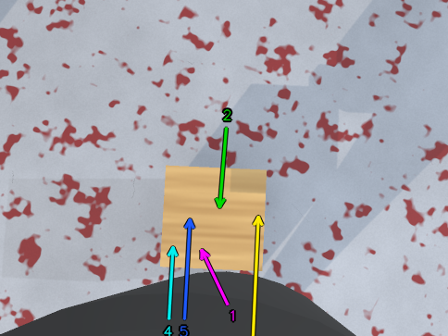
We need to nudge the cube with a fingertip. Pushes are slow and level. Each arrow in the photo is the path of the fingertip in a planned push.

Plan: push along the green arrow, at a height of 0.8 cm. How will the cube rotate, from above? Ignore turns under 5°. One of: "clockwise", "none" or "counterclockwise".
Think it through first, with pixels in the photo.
The push goes from [226, 128] to [219, 206].
In the photo, it goes mostly down.
The center of mass is at [216, 221].
The push's line passes through the center of mass.
Pushing down, through the center of mass, slides it with almost no turn.
Answer: none
